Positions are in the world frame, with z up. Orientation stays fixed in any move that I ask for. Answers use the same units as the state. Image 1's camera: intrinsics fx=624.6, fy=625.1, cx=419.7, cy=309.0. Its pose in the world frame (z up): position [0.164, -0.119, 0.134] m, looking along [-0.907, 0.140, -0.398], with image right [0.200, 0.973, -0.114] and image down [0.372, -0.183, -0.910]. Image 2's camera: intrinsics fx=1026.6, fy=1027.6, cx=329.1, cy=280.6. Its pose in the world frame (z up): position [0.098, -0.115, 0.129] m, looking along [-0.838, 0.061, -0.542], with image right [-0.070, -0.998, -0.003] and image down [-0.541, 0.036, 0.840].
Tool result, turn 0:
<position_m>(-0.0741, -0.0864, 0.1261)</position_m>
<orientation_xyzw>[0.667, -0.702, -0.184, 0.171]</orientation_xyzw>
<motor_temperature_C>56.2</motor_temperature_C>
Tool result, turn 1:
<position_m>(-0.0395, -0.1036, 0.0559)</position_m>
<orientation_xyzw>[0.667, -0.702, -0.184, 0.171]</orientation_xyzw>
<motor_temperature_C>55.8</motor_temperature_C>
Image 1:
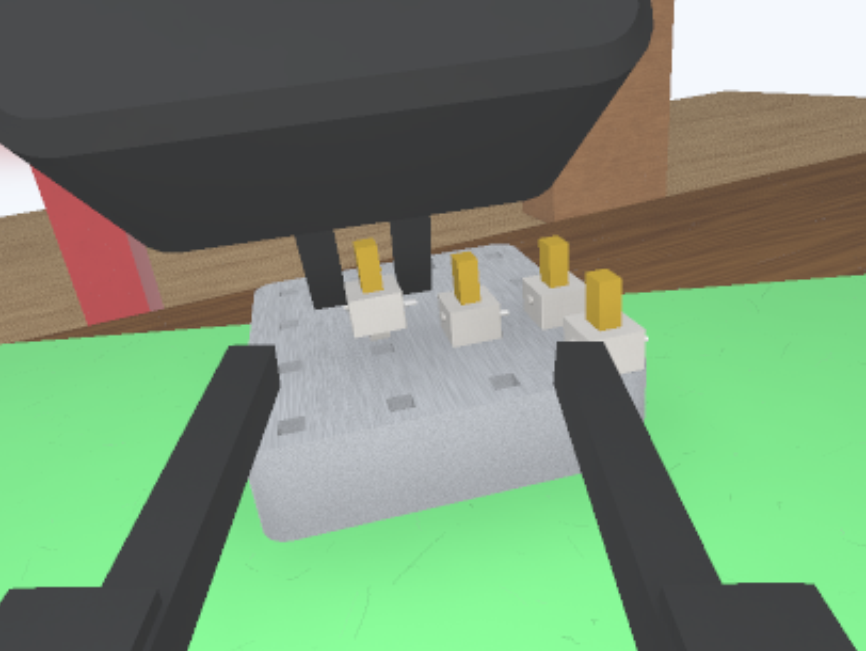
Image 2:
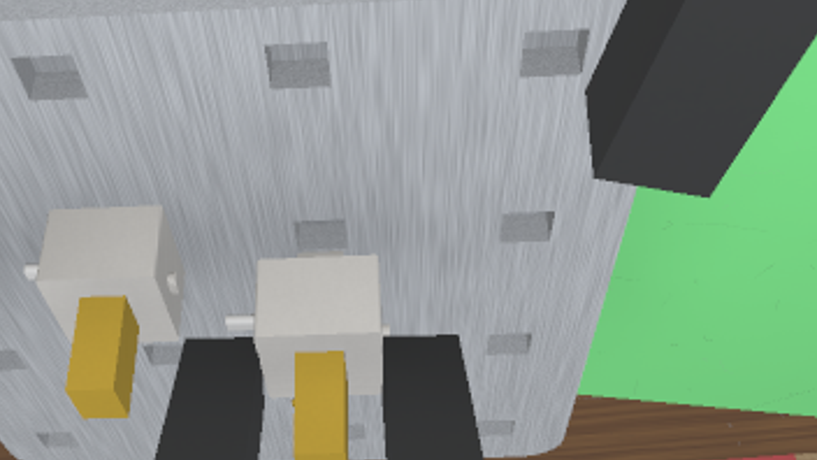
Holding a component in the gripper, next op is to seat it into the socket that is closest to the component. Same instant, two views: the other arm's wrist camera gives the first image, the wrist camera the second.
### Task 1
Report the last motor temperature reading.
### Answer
55.8 C
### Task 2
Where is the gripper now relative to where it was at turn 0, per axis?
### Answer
(0.0346, -0.0172, -0.0702)
